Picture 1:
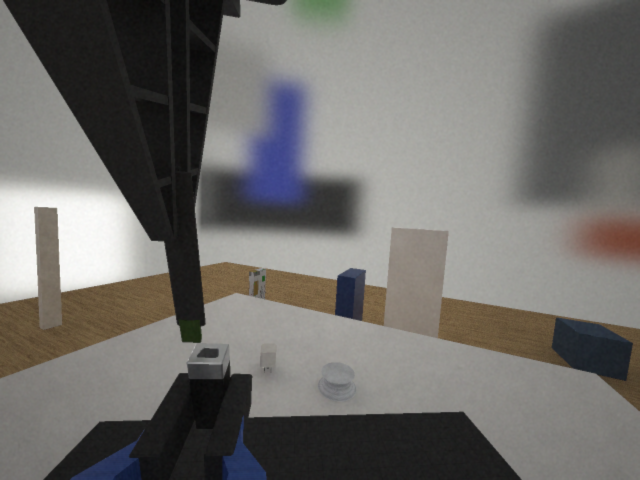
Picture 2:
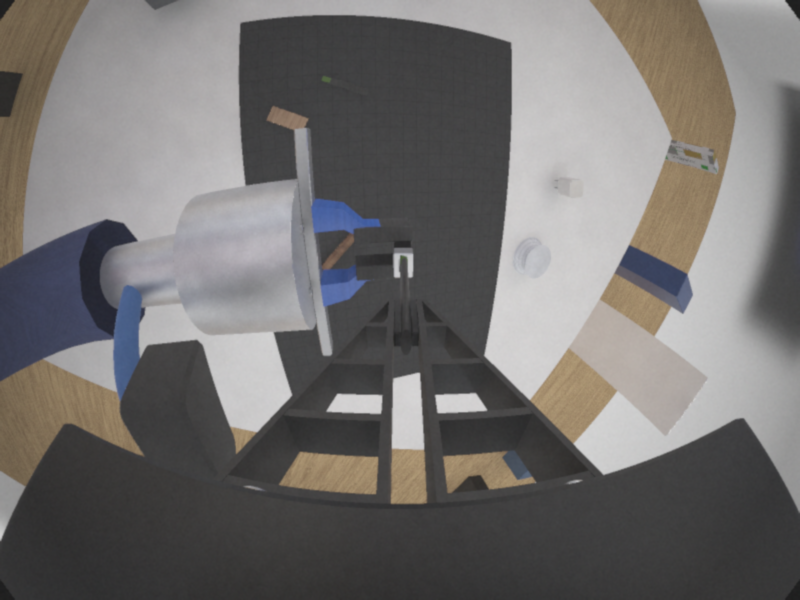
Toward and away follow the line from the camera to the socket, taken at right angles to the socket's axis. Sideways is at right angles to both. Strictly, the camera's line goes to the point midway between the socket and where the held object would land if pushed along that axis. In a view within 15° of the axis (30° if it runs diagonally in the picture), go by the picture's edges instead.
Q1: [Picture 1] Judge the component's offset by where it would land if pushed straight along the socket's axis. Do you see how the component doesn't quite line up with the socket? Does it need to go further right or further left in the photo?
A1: It needs to go further right.
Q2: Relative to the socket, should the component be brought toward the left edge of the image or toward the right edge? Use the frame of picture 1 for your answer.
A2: It should be brought toward the right edge.
